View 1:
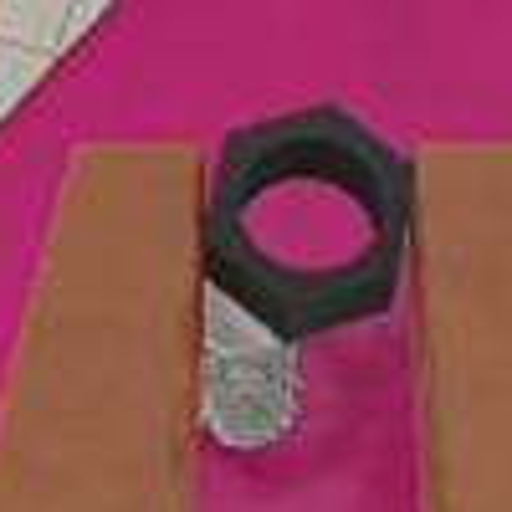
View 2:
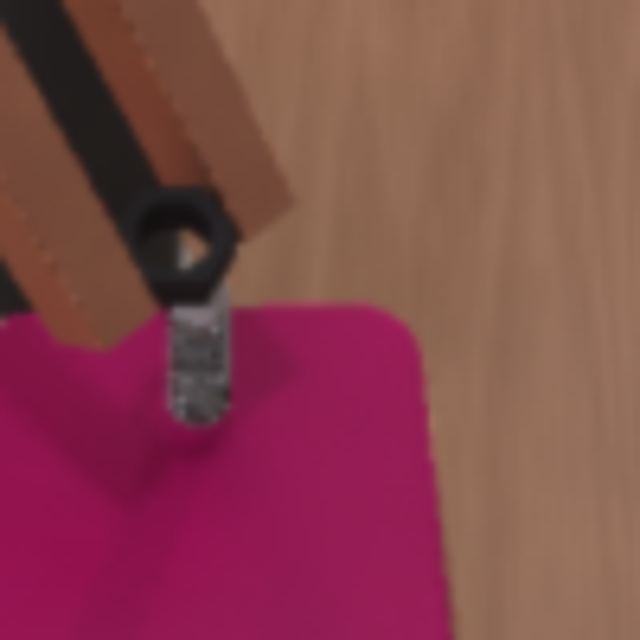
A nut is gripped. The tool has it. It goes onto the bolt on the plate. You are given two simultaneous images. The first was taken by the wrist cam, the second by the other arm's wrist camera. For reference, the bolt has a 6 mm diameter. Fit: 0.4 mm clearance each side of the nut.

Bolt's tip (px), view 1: (240, 300)
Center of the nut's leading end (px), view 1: (304, 243)
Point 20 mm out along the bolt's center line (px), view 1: (232, 168)
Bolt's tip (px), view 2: (200, 298)
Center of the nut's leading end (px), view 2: (173, 262)
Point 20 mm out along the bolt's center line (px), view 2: (201, 169)
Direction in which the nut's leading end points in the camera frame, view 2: [0.01, 0.53, 0.85]
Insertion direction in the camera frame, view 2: [0.01, 0.60, 0.80]
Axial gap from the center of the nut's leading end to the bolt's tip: 9 mm
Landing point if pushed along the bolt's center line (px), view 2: (173, 319)
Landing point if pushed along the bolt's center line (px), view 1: (304, 300)
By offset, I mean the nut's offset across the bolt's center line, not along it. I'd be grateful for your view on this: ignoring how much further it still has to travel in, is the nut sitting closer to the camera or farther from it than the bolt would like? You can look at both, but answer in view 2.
closer
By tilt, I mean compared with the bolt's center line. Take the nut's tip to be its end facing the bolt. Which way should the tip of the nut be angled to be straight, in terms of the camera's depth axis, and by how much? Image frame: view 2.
Toward the camera, 5°
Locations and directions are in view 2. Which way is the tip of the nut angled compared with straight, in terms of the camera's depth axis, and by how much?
Away from the camera, 5°
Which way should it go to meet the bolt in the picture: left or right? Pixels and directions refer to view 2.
Right
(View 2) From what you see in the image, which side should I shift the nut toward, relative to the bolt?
The right
